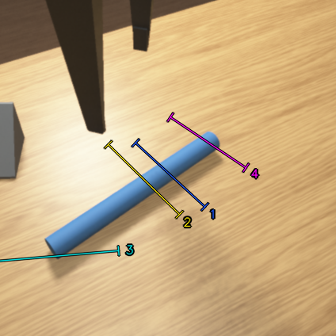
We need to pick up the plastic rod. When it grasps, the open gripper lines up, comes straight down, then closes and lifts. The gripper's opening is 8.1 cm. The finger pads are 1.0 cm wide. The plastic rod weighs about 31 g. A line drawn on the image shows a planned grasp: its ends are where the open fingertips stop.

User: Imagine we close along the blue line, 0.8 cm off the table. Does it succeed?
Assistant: Yes
